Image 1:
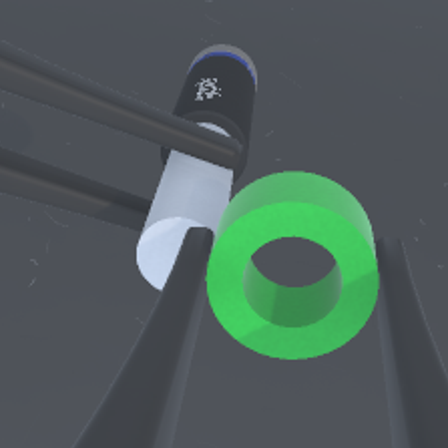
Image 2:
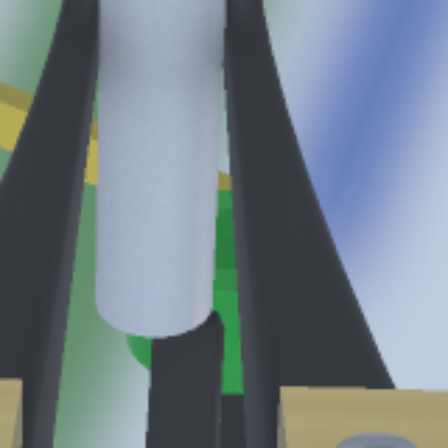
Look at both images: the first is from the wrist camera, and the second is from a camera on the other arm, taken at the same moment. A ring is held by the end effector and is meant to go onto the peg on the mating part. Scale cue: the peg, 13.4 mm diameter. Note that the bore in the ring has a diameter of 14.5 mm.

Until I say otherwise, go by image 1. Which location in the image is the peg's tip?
(178, 256)
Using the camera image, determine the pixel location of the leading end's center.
(294, 245)
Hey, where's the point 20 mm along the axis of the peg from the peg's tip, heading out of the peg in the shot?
(164, 313)
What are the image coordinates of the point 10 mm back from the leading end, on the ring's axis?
(293, 272)
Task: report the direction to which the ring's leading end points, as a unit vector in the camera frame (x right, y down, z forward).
[0.01, -0.32, 0.95]
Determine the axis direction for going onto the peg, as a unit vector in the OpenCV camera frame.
[-0.02, -0.32, 0.95]
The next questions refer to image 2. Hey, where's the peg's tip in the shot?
(154, 300)
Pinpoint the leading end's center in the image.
(227, 237)
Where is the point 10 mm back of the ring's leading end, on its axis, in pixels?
(223, 307)
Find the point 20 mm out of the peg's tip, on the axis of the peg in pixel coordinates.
(149, 445)
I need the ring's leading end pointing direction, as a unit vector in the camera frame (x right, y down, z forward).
[0.04, -0.96, -0.27]
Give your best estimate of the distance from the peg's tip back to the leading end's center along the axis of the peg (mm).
2 mm
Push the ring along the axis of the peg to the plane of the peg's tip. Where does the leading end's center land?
(227, 224)
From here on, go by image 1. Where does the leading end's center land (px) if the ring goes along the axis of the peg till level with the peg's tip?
(294, 241)
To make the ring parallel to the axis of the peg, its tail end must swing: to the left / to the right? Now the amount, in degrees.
right, 2 deg
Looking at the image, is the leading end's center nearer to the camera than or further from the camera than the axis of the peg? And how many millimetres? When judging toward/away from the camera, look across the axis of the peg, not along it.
nearer, 5 mm
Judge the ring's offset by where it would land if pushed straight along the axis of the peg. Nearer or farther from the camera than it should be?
nearer
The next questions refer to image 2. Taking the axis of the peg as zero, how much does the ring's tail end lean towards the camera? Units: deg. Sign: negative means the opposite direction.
2
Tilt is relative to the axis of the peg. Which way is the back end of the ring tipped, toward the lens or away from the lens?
Toward the lens
